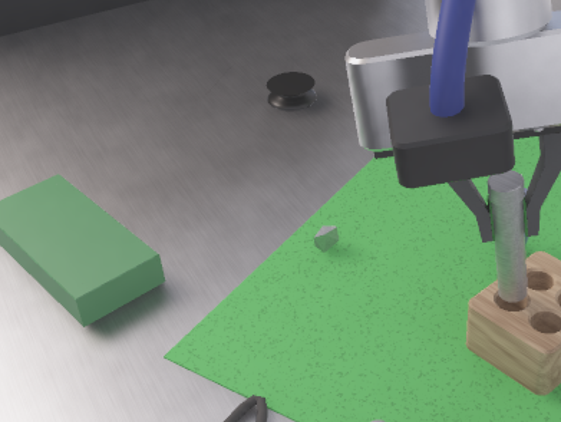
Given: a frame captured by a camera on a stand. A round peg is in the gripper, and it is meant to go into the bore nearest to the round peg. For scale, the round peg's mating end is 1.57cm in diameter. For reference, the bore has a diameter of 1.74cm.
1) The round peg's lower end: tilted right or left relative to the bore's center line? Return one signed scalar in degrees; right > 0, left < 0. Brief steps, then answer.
Lower end at (513, 293)
50 mm back along its center line: (508, 224)
If it were straight, that would be at (520, 221)
The difference has a component of 12.1 px left
At about 1.98 px/mm, that's 12.1 / 1.98 = 6.1 mm
Its top leans asin(6.1 / 50) = 7° that way, so its lower end points right
Answer: 7
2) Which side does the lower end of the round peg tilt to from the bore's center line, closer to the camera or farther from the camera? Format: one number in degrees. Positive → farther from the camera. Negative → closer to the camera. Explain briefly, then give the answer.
If it were straight, the round peg would be seen about 48° from end-on
It's seen about 45° from end-on
Its top leans 48 - 45 = 3° closer to the camera, so its lower end points farther from the camera
Answer: 3
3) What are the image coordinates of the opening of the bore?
(511, 299)
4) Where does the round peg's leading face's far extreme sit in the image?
(513, 284)
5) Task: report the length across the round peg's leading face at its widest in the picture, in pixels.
26
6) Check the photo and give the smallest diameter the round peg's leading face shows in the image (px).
18
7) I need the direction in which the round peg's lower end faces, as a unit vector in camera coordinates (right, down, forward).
[0.17, 0.75, 0.64]
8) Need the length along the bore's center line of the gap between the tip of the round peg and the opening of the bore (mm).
4.3
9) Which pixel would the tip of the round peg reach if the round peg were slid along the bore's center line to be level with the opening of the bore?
(512, 299)
